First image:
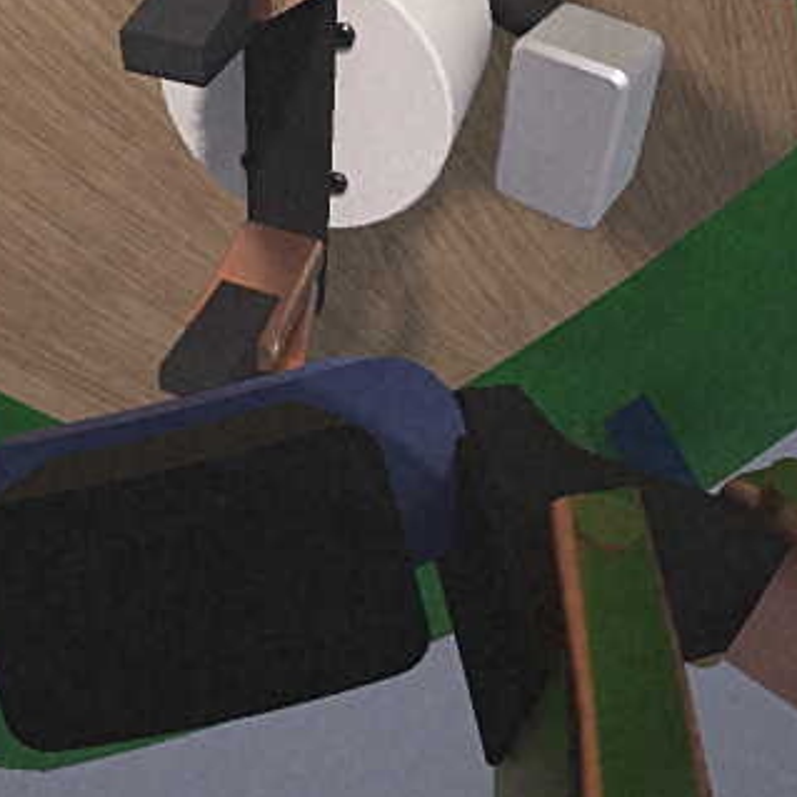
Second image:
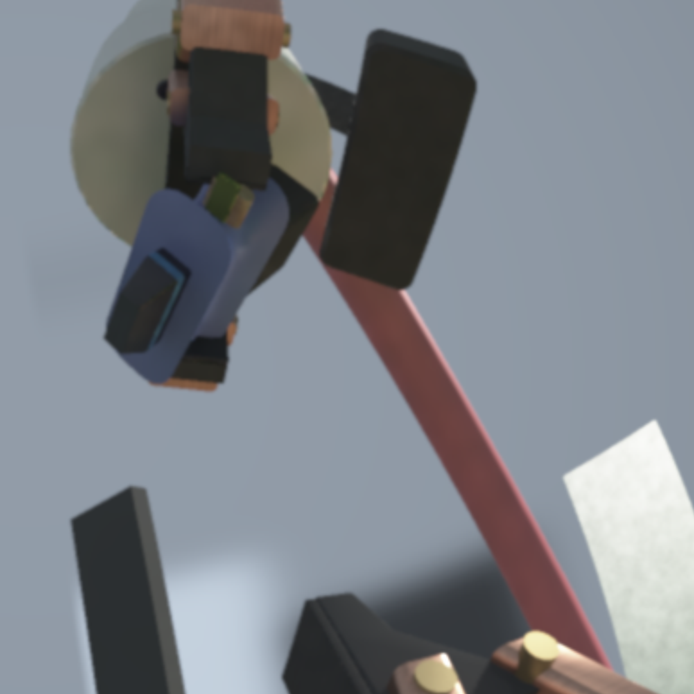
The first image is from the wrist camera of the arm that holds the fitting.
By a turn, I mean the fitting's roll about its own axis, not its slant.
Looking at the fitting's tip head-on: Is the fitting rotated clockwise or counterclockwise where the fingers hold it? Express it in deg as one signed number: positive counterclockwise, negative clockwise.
-14
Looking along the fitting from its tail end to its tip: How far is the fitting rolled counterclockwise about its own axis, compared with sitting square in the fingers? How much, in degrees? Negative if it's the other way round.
14
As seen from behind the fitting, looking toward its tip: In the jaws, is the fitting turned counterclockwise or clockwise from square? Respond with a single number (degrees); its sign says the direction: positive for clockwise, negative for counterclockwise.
-14
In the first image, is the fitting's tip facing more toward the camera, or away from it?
away
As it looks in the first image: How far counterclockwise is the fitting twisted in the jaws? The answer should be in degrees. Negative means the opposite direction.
14
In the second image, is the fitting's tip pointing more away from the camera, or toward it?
toward
